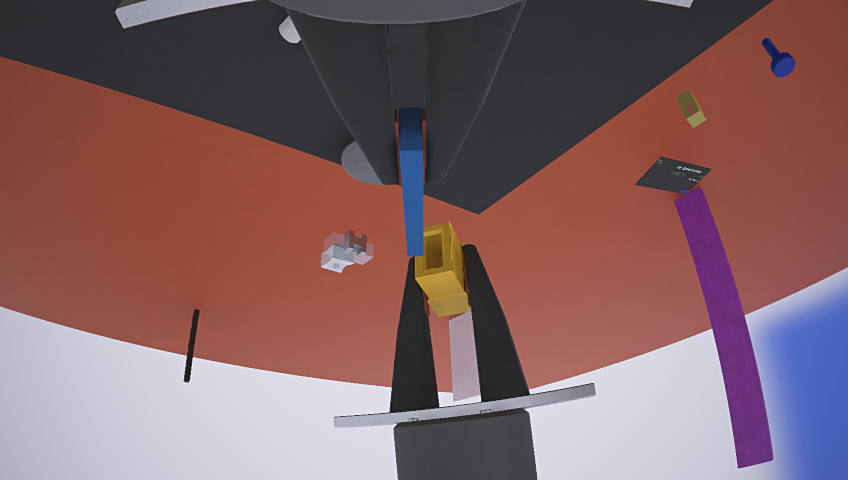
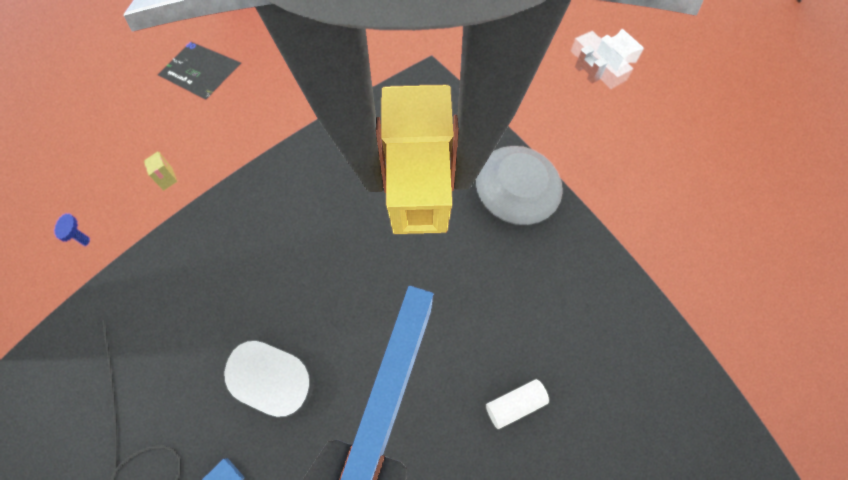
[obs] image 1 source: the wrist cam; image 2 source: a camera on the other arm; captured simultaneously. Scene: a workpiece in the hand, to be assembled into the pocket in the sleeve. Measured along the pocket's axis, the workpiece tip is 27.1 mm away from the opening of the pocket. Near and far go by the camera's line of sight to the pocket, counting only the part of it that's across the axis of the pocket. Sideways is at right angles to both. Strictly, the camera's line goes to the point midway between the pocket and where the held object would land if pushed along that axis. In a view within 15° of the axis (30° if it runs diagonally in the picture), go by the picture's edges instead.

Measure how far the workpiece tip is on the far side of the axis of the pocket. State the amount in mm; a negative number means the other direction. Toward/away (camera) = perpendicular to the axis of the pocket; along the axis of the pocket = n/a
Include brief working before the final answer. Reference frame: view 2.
View 2: tip at (420, 298), pocket at (419, 221)
View 1: tip at (414, 237), pocket at (432, 249)
Let g be the gap along the axis, d the offset away from view 2's camera, and s the offset to the right in view 2
s ≈ -0.4 mm
In view 2 it looks 22.4 mm out along the axis: 0.96 g + 0.29 d = 22.4
In view 1 it looks 8.5 mm out along the axis: 0.64 g + 0.71 d + 0.3 s = 8.5
Solving: g = 27.0 mm, d = -12.2 mm
=> -12.2

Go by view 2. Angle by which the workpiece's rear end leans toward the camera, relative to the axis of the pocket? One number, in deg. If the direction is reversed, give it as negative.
10

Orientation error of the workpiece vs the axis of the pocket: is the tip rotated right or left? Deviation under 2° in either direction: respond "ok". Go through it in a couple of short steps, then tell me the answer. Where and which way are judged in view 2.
Tip at (420, 298)
50 mm back along its center line: (363, 465)
If it were straight, that would be at (426, 469)
The difference has a component of 60.3 px left
At about 3.63 px/mm, that's 60.3 / 3.63 = 16.6 mm
Its rear end leans asin(16.6 / 50) = 19° that way, so its tip points right
=> Right

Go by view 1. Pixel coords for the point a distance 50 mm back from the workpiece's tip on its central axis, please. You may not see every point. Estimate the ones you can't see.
(412, 171)

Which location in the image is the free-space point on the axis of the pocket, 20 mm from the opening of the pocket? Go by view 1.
(419, 226)

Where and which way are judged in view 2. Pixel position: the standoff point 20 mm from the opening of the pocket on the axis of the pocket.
(421, 281)

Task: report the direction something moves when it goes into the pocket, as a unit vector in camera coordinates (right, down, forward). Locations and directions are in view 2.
[-0.03, -0.97, 0.25]

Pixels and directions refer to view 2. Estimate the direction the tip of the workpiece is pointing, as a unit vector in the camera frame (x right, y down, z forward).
[0.30, -0.86, 0.40]

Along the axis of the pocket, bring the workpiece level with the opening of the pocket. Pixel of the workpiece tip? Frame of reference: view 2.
(418, 209)

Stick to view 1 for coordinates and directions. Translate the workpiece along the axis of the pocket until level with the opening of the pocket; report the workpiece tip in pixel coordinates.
(434, 268)

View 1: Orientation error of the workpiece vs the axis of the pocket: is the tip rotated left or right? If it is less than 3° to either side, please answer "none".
Left

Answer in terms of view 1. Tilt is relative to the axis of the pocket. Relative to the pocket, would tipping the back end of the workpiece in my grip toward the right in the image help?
No
